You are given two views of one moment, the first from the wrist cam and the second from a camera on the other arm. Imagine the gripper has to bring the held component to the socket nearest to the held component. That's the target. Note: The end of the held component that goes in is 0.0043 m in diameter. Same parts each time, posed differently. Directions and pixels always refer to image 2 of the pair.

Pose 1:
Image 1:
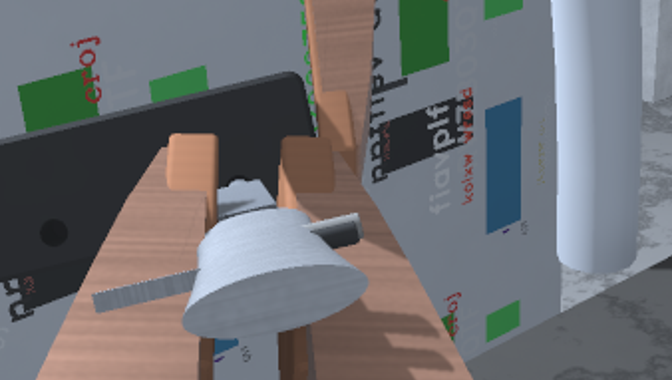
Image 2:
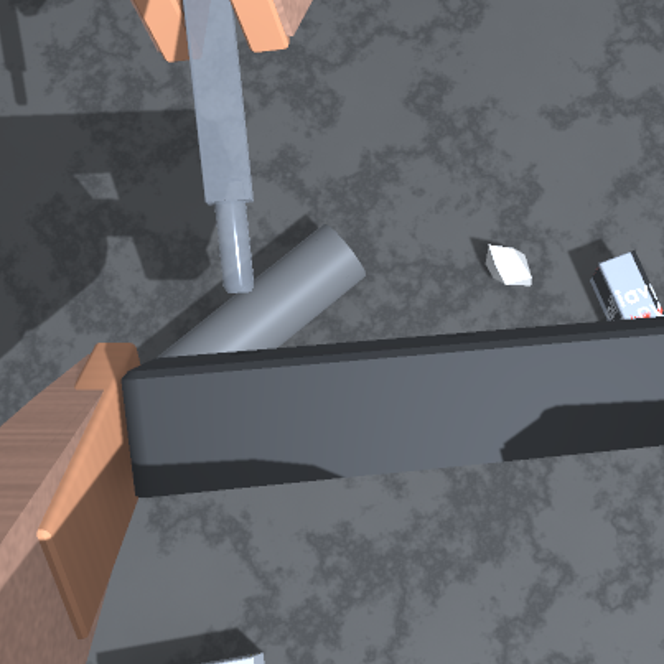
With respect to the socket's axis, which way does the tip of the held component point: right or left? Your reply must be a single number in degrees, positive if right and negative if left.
0

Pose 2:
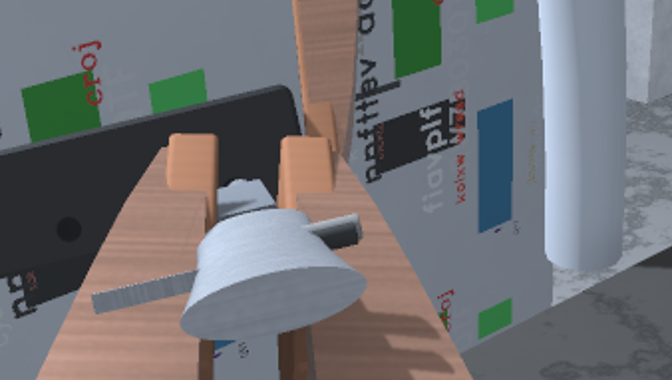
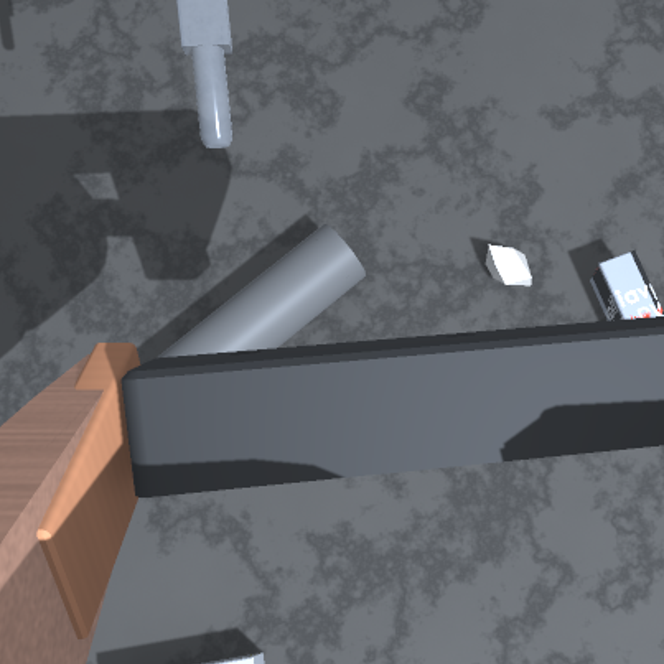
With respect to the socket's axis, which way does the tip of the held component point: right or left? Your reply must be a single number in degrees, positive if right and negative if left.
0

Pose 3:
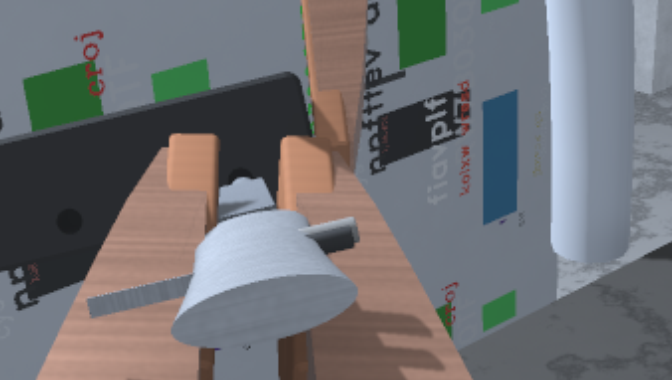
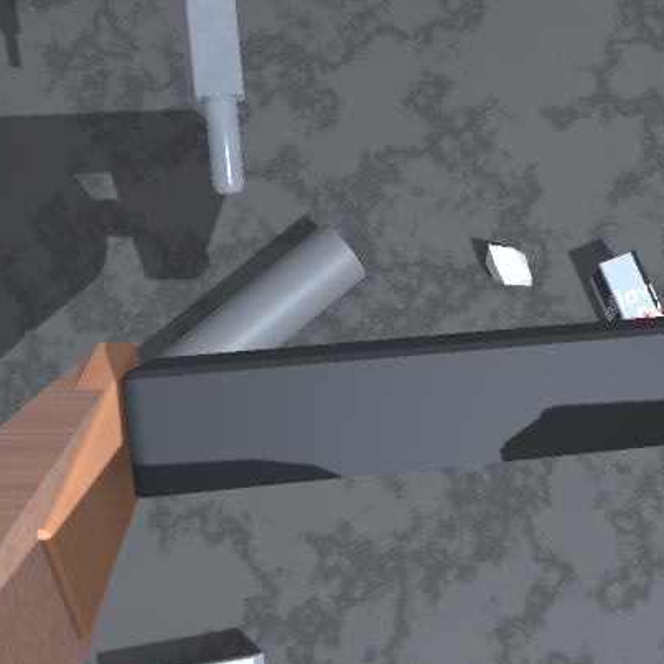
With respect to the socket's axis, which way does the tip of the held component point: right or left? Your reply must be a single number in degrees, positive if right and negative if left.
0
